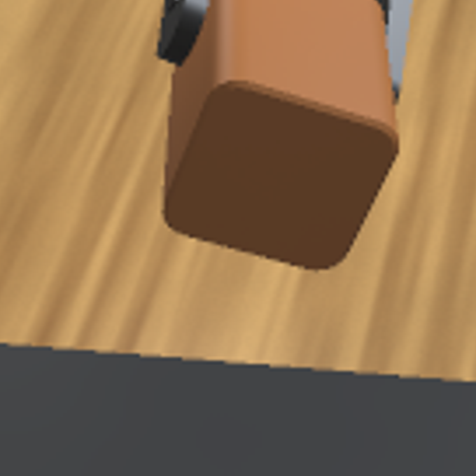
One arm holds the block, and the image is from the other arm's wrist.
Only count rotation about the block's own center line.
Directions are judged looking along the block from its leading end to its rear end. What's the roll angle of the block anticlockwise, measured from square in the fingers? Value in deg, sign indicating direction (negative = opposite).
5
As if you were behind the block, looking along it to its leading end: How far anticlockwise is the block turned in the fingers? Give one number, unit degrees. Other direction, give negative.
-5
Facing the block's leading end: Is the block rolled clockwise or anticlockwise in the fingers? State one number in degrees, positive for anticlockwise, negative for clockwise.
5
